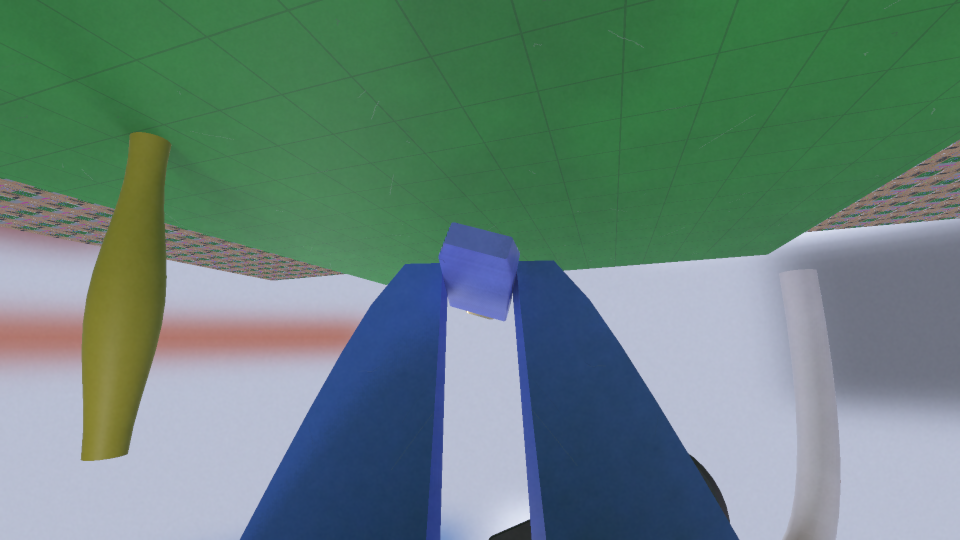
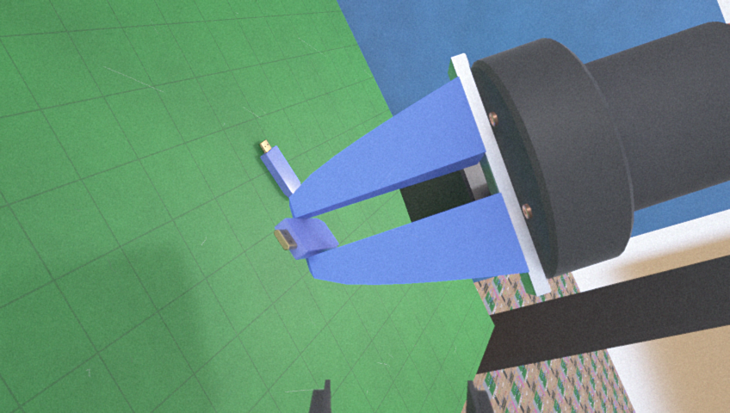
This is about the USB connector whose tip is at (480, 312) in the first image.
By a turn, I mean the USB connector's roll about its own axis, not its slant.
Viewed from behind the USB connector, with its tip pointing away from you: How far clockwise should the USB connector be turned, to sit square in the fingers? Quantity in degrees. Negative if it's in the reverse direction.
-17.8
